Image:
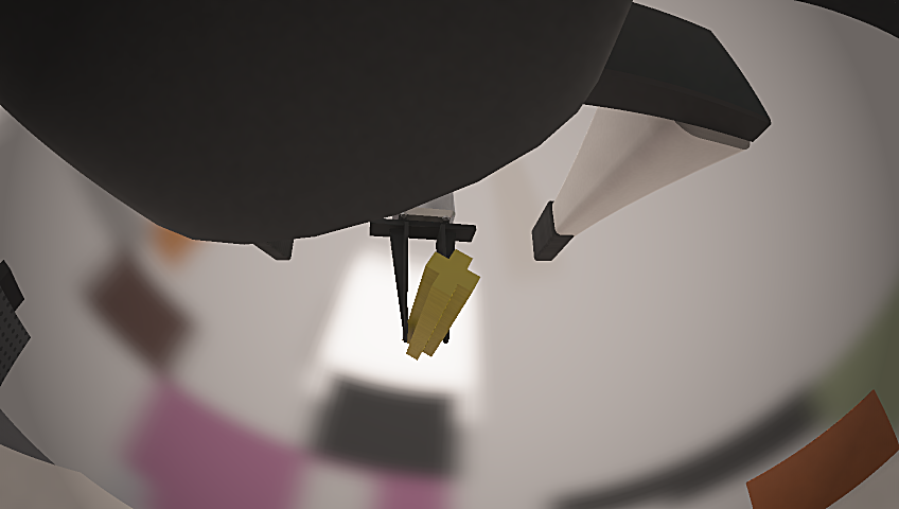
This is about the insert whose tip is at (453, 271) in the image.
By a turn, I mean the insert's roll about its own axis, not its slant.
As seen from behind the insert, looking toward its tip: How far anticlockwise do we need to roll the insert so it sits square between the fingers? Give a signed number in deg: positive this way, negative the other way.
-31

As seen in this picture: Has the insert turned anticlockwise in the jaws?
No

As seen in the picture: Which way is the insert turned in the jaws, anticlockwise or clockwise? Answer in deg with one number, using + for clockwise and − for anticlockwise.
31

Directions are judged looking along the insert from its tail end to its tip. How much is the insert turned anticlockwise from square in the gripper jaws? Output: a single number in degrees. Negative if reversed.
31

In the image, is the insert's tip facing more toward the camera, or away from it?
Toward
